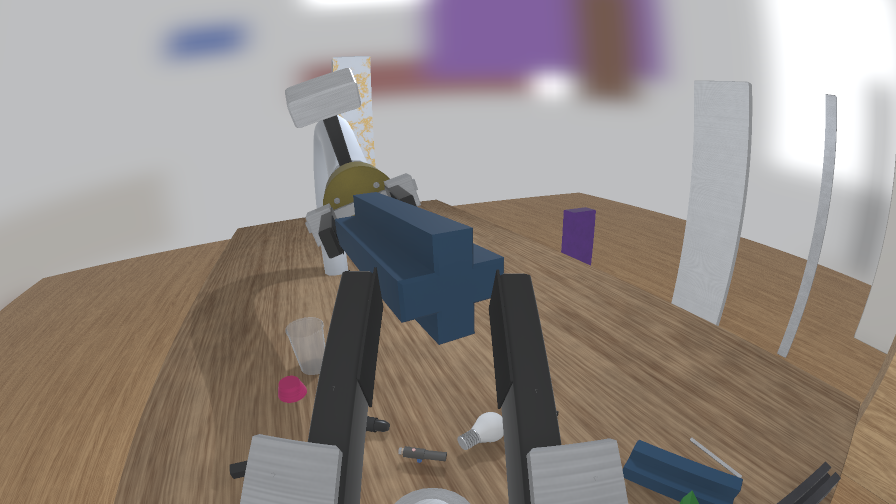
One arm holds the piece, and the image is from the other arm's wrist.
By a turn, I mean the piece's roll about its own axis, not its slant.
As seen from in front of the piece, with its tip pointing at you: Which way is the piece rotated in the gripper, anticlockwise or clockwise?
clockwise
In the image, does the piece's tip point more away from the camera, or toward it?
toward
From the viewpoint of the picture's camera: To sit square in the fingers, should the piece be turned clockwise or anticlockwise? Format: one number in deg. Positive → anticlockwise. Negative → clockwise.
16
